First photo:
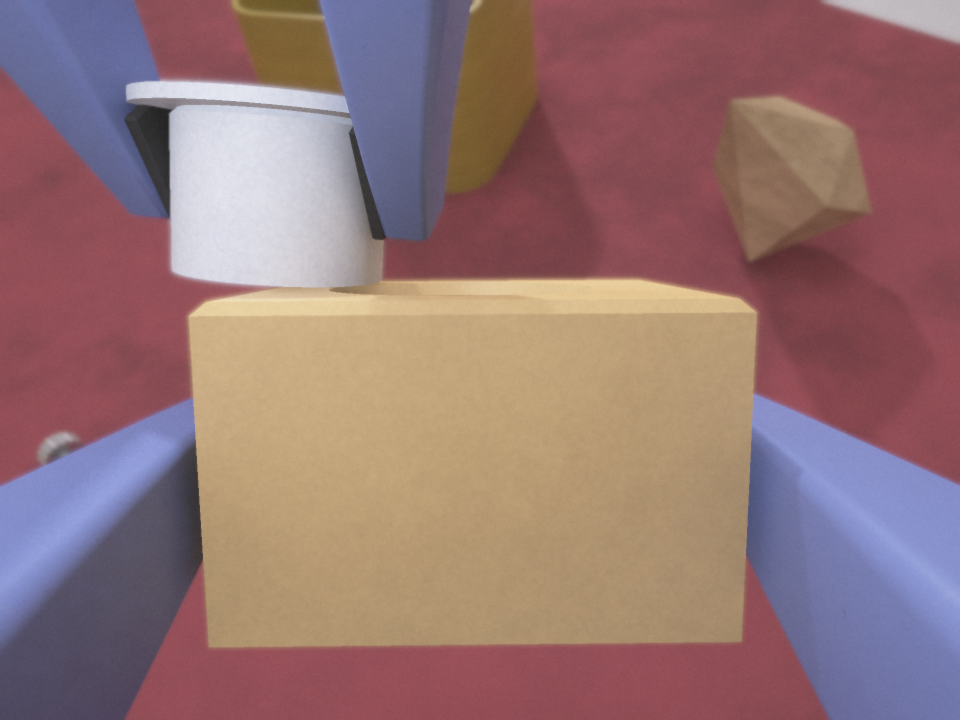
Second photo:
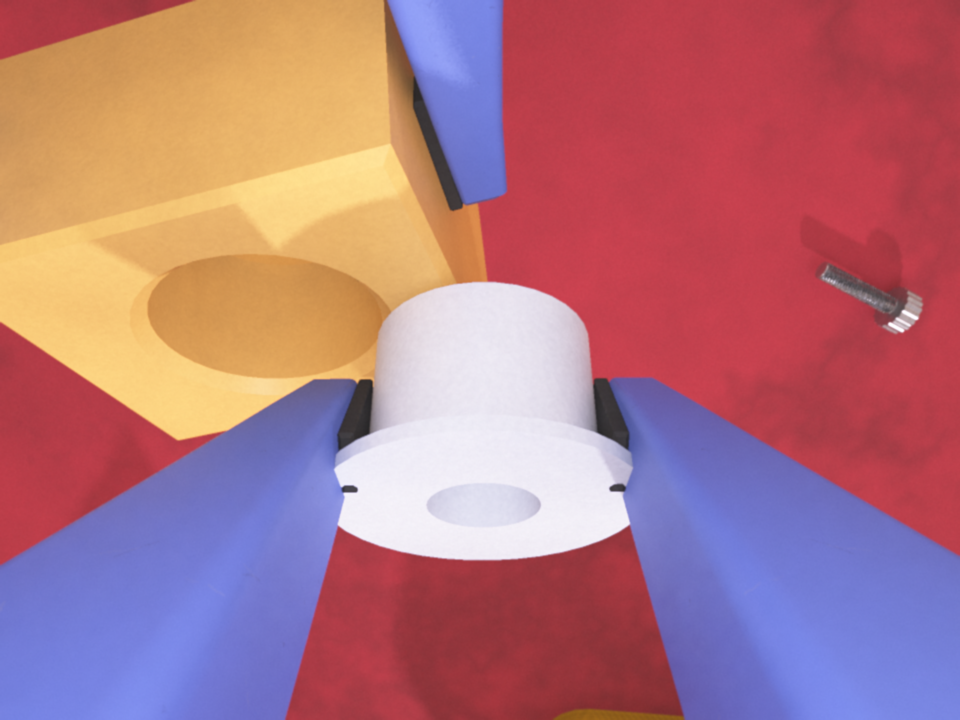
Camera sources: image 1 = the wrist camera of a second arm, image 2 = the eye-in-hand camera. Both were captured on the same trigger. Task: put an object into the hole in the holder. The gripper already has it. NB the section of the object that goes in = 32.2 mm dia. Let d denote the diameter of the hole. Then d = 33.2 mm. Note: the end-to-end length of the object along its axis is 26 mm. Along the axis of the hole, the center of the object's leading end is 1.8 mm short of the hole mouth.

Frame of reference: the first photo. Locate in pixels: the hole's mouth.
[461, 287]
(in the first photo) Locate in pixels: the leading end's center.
[280, 273]
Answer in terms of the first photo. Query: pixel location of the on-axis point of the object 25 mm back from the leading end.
[283, 109]
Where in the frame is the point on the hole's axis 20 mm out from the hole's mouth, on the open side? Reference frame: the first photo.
[459, 143]
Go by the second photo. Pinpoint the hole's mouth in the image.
[268, 334]
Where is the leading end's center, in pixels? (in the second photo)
[482, 348]
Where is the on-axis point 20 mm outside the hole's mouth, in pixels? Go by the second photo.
[261, 461]
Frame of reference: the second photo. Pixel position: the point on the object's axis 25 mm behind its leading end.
[483, 502]
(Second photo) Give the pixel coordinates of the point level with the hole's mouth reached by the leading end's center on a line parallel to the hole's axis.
[481, 338]
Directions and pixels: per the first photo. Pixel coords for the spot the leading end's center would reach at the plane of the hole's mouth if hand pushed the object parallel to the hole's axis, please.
[280, 284]
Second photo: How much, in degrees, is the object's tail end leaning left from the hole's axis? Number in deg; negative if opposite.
+6
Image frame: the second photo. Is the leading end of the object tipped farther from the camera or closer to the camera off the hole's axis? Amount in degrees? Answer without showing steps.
farther, 2°
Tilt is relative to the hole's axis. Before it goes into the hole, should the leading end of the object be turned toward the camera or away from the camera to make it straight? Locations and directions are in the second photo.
toward
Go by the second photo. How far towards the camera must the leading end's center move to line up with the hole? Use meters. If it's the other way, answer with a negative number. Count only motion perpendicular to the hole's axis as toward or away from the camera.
+0.0028
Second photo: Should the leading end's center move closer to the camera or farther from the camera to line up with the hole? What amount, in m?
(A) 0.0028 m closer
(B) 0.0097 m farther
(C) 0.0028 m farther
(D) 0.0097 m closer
A
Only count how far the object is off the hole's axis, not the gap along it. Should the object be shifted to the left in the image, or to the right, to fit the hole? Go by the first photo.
It should be shifted to the right.
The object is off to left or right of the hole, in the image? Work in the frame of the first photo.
Left
